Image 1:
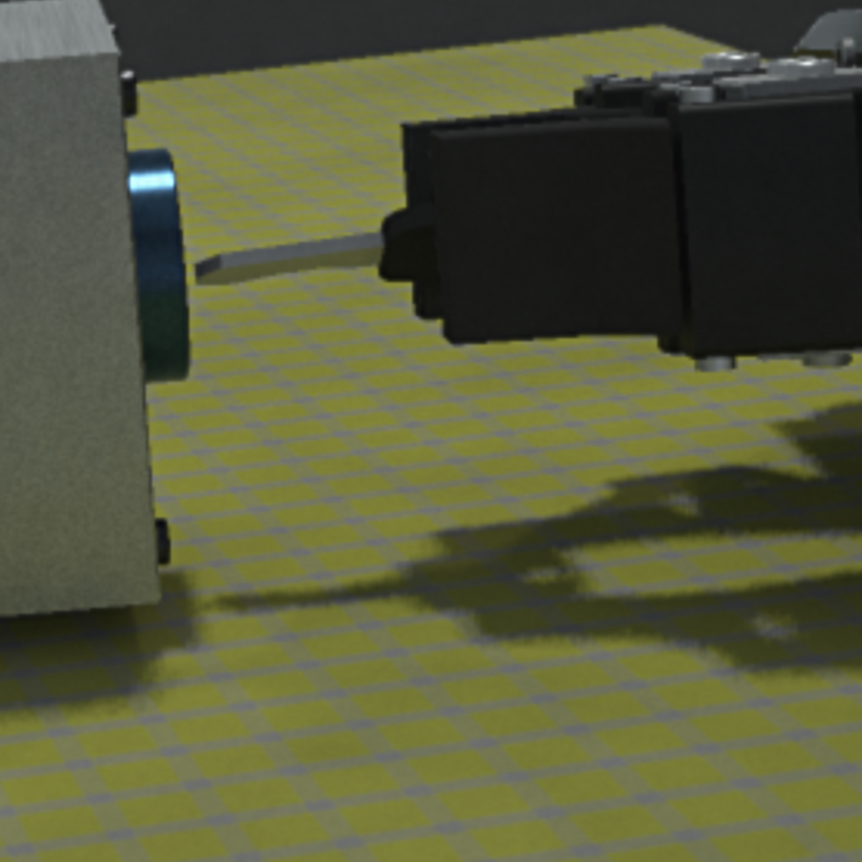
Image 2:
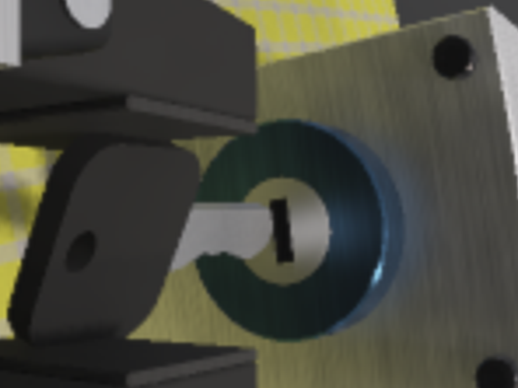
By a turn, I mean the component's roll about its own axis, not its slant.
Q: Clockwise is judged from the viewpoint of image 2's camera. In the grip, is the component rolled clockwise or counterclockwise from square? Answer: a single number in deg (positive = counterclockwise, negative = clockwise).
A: -24
